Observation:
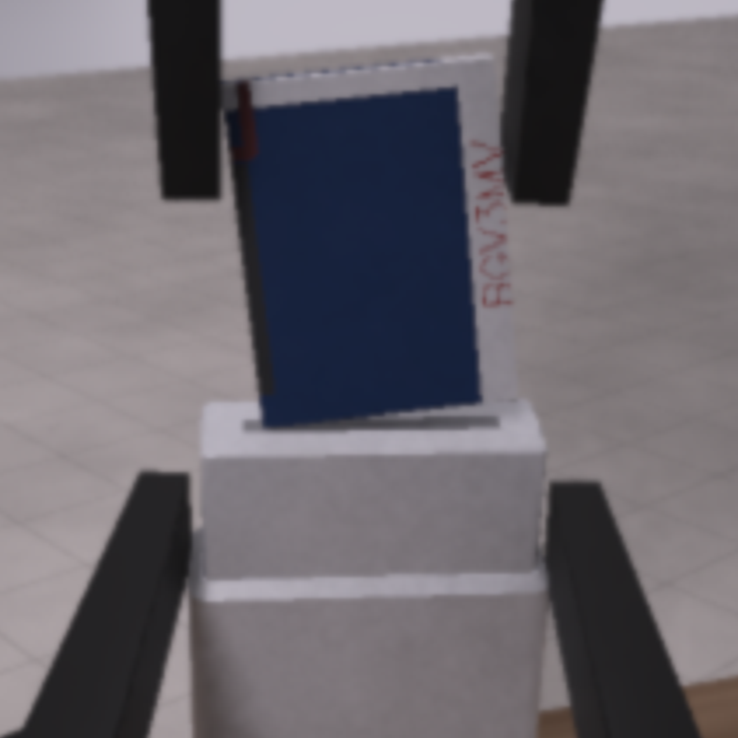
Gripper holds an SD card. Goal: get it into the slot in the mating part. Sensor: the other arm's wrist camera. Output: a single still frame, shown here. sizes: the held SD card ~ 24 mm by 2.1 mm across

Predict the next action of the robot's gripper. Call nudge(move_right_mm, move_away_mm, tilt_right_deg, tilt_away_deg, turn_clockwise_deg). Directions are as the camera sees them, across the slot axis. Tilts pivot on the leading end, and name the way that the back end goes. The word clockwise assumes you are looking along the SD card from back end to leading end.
nudge(-1.7, 1.1, 7, -8, 0)
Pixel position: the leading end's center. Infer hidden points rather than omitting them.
[390, 411]
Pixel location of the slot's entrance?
[372, 424]
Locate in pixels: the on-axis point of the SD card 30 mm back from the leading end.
[359, 91]
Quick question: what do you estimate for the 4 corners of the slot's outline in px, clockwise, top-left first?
[242, 419], [497, 416], [501, 428], [242, 432]
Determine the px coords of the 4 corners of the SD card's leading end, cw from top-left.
[262, 422], [514, 393], [518, 400], [262, 430]
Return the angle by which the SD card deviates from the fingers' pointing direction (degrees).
14 degrees
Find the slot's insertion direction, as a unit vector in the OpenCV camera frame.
[-0.04, 0.90, 0.43]
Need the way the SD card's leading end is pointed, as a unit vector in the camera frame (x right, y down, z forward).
[0.09, 0.95, 0.30]
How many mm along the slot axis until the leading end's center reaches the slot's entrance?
2 mm
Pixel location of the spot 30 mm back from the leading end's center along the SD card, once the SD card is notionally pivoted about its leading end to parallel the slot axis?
[402, 100]
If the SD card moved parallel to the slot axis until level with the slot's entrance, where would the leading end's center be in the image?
[389, 430]
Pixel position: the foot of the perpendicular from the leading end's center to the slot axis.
[372, 405]
